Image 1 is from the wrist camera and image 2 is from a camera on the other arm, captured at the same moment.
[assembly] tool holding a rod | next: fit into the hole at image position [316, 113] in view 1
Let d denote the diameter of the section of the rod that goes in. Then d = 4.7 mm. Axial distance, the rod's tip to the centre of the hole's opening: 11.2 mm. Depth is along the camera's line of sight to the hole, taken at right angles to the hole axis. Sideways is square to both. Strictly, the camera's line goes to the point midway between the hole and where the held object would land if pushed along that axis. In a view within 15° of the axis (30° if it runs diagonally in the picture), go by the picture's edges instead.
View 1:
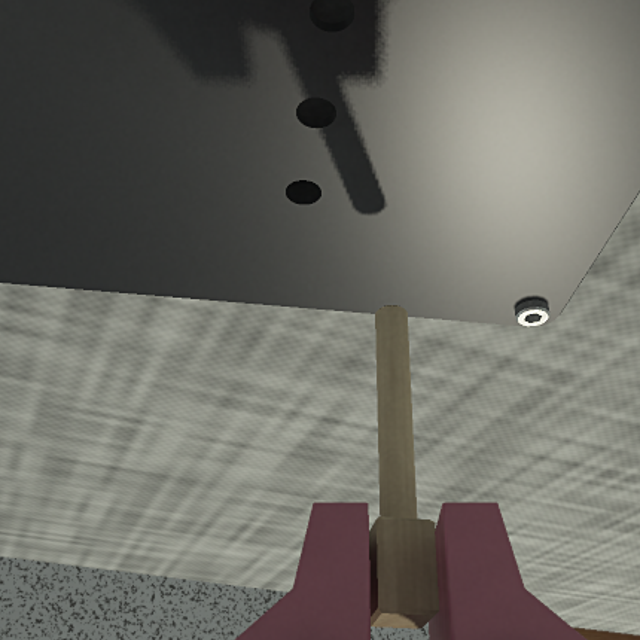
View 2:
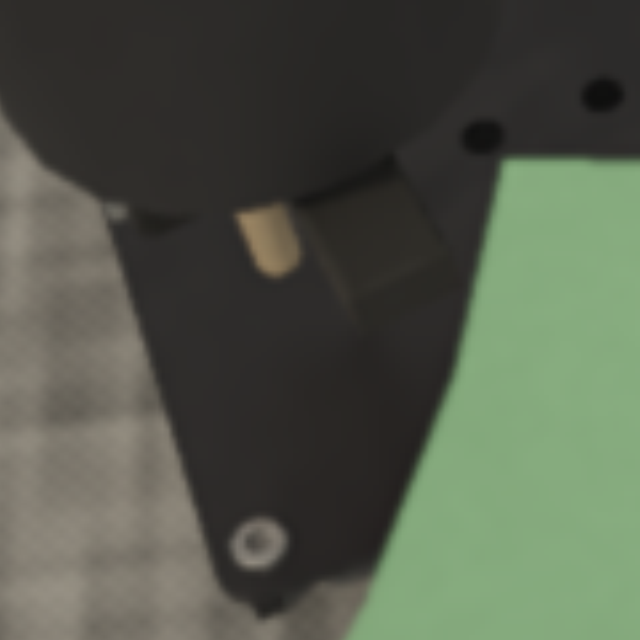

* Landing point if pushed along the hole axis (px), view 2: [301, 310]
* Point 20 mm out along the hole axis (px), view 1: [313, 238]
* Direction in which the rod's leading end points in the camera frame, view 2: [0.03, 0.54, 0.84]
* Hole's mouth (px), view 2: [482, 136]
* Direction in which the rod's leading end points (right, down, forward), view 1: [0.00, -0.85, 0.52]
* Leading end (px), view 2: [279, 257]
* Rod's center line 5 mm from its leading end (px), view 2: [269, 232]
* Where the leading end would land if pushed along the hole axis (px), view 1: [389, 251]
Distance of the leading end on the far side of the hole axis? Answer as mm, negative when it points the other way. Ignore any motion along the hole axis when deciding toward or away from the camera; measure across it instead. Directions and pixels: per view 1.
27.9
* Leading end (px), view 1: [391, 312]
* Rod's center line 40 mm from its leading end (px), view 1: [401, 585]
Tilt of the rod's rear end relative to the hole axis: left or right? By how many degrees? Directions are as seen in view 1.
0 deg
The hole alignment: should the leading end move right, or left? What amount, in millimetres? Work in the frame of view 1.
Left, 9.8 mm
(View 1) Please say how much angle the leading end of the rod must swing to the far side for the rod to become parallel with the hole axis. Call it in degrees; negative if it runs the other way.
0
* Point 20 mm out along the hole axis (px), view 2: [454, 34]
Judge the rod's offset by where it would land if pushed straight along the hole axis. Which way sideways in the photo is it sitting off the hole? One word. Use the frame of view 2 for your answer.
left
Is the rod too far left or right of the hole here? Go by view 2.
left
